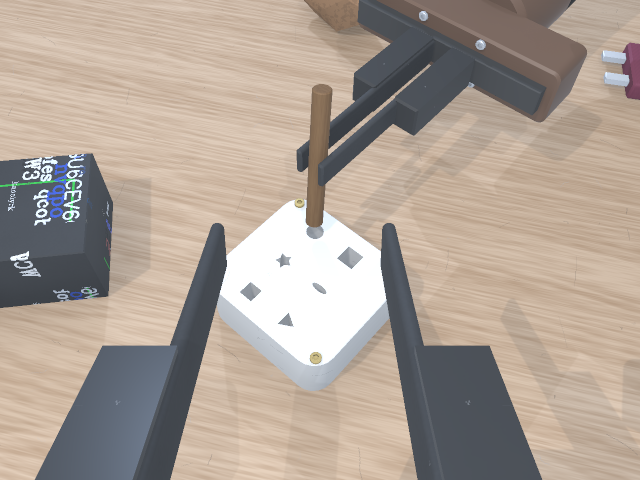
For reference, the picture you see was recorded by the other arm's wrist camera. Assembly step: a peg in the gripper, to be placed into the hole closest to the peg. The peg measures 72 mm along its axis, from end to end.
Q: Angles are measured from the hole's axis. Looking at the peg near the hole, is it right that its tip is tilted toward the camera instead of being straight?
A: Yes
